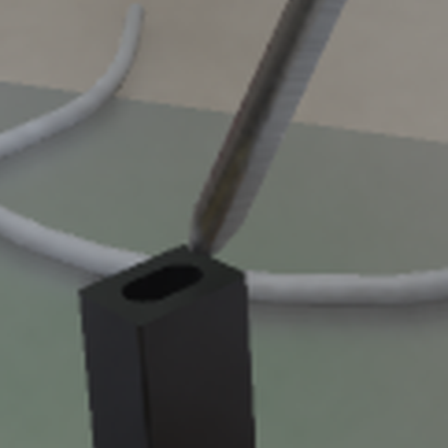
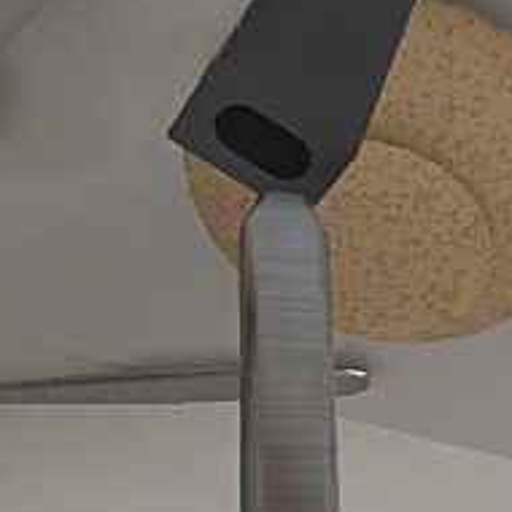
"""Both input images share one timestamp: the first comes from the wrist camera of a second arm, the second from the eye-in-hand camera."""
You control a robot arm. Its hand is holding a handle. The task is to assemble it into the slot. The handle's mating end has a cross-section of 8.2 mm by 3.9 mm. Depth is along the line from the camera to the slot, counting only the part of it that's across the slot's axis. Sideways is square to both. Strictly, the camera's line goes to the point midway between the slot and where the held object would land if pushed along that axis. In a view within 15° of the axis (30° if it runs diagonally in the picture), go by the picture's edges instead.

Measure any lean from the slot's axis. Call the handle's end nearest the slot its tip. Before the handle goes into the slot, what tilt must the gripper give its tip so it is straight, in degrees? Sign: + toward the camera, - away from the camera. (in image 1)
-5°

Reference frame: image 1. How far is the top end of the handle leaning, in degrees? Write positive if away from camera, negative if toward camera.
+5°

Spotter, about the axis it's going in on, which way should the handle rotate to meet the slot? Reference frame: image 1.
Clockwise

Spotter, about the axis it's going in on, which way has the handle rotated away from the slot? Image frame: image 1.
Counterclockwise

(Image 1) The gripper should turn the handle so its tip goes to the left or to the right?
So the tip goes to the right.

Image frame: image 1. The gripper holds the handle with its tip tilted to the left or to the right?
The tip is tilted to the left.

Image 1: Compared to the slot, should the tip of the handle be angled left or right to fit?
Right.

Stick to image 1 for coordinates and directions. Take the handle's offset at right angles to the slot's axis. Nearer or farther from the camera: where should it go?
nearer

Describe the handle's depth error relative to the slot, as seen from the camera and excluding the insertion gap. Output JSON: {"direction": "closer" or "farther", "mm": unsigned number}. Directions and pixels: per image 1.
{"direction": "farther", "mm": 1.0}

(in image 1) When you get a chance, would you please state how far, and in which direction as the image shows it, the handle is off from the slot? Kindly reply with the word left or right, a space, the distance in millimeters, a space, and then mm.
right 4.7 mm

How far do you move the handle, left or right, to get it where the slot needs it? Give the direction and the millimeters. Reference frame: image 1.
4.7 mm left

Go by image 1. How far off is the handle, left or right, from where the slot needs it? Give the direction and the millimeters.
4.7 mm right
